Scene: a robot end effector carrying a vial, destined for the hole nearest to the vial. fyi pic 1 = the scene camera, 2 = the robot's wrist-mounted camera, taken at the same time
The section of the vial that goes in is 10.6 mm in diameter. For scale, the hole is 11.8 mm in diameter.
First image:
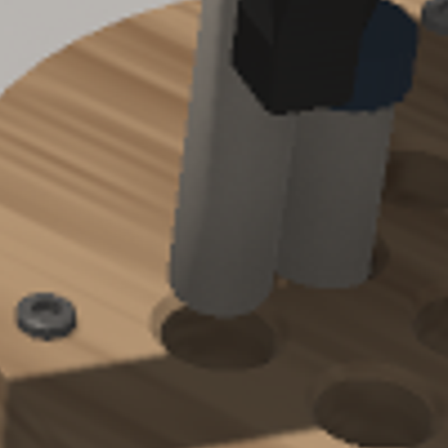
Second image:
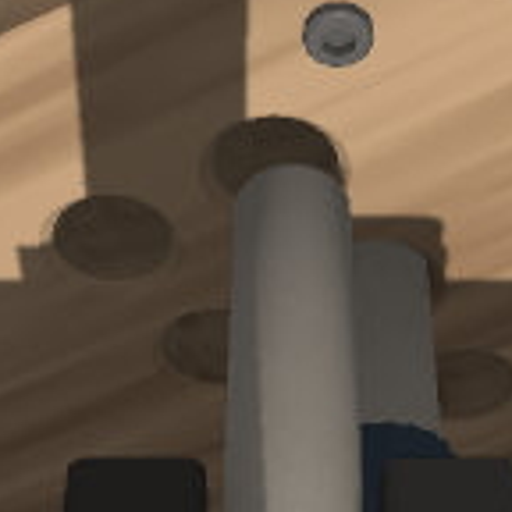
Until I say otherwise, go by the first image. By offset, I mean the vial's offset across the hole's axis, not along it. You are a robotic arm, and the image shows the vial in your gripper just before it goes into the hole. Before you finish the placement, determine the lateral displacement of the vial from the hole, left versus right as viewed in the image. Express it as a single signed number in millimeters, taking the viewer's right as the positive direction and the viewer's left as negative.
-0.6 mm
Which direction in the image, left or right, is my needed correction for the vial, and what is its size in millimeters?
Right, 0.6 mm
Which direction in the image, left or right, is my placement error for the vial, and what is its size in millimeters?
Left, 0.6 mm
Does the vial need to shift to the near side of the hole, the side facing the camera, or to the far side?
near
